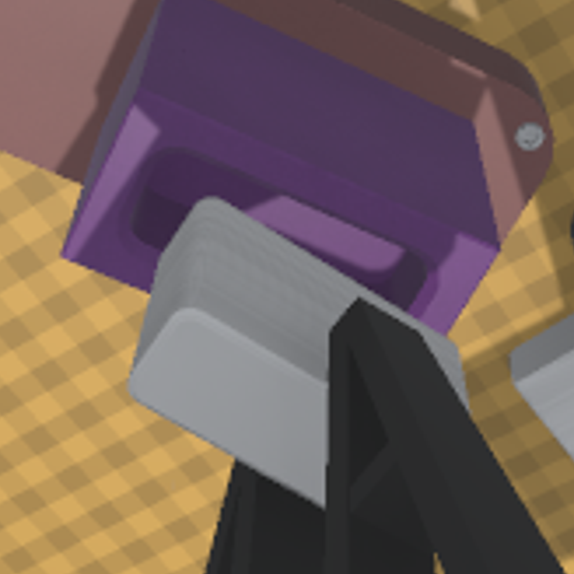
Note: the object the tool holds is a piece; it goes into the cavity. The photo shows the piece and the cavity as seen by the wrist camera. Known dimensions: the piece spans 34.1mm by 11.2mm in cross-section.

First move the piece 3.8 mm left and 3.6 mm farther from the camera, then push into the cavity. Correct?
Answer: No. Swing the piece's tail end 6 degrees farther from the camera, pivoting on its leading end. Twist it 8 degrees counterclockwise, as seen from its tail end. Then make that move, and push it straight in.

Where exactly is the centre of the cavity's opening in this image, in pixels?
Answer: (279, 254)

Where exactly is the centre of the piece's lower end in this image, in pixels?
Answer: (311, 308)

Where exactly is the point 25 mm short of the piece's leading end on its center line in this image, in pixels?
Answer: (309, 421)

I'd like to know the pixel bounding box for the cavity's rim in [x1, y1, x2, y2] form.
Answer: [120, 148, 437, 352]

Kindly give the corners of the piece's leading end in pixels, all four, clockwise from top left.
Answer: (208, 196), (456, 349), (407, 412), (161, 265)

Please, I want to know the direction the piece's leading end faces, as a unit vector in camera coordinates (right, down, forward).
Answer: [0.00, -0.41, 0.91]

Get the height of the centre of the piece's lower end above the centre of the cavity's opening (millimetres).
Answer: 18.2 mm

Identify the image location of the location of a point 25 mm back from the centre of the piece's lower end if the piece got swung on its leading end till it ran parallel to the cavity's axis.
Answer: (308, 443)

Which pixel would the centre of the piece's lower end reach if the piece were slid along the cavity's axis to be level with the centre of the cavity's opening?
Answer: (312, 230)
